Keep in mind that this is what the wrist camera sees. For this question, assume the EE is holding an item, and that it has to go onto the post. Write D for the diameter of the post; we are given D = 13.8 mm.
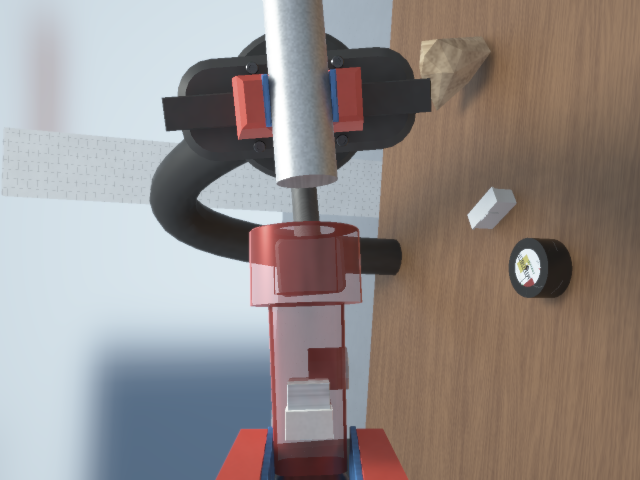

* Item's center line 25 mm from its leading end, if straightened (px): [313, 343]
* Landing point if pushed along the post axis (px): [300, 183]
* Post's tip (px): [307, 181]
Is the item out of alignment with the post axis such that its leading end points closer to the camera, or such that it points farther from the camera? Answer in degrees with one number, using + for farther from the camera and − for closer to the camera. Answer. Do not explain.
3
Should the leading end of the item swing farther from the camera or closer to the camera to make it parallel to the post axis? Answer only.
Closer
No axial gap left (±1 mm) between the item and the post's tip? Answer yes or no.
No
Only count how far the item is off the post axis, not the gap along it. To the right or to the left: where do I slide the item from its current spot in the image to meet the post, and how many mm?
To the right, 1.5 mm
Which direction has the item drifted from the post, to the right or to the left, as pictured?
It has drifted to the left.
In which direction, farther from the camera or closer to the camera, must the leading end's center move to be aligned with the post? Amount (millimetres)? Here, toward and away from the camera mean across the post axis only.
0.9 mm closer
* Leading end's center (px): [304, 231]
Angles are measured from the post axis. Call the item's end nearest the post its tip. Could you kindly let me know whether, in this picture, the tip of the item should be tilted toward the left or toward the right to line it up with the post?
The tip should be tilted toward the left.
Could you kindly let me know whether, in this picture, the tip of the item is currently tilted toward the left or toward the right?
The tip is tilted toward the right.
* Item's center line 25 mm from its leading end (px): [307, 344]
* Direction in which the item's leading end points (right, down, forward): [-0.03, -0.99, 0.15]
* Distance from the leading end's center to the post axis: 1.8 mm
